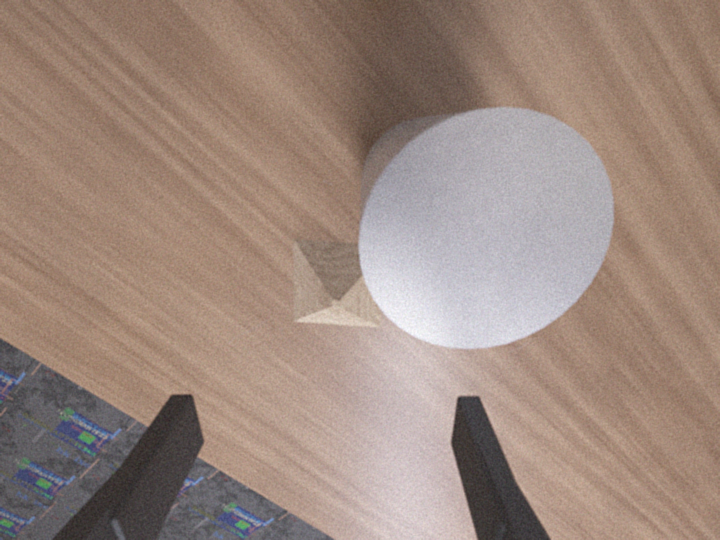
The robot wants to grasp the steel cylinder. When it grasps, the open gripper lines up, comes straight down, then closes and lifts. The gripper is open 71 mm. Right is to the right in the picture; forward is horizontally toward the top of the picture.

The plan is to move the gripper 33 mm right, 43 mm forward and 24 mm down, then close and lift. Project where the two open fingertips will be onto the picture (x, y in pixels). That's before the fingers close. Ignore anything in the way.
(320, 244) and (561, 245)

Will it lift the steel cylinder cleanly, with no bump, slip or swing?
Yes.

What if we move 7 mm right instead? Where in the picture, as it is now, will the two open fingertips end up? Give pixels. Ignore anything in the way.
(223, 418) and (476, 420)

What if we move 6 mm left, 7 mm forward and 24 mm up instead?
(116, 484) and (456, 487)
